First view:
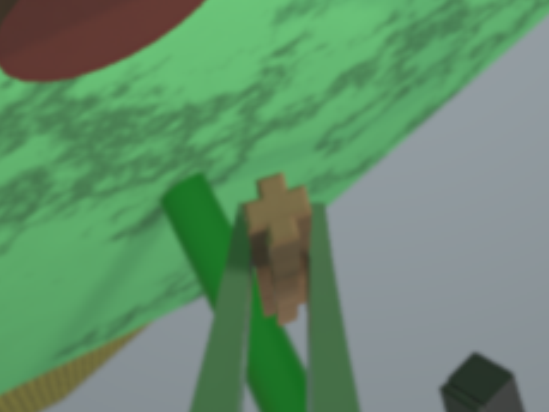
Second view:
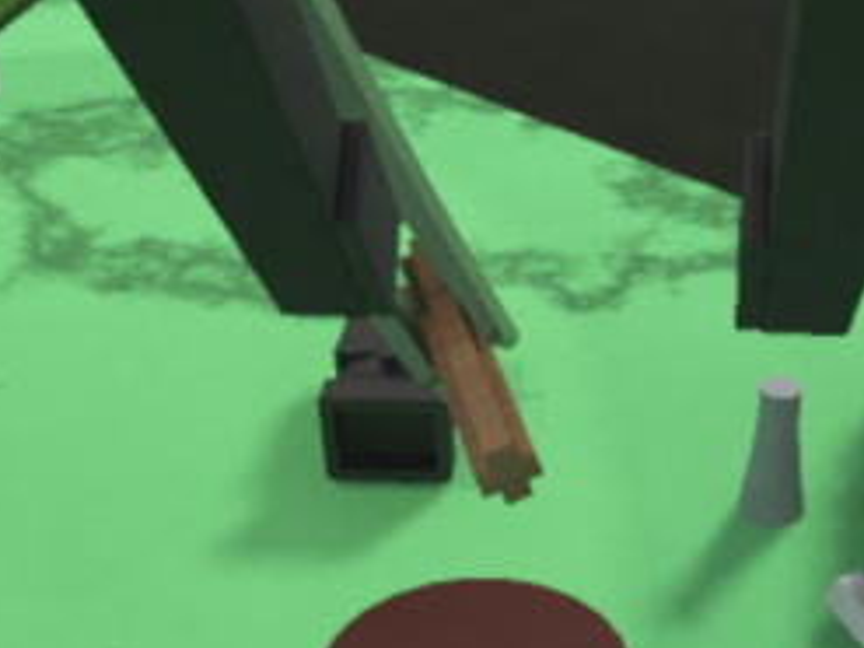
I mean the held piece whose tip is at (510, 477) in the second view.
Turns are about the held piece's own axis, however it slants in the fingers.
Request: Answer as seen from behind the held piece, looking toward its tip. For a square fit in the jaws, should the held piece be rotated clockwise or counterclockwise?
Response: clockwise
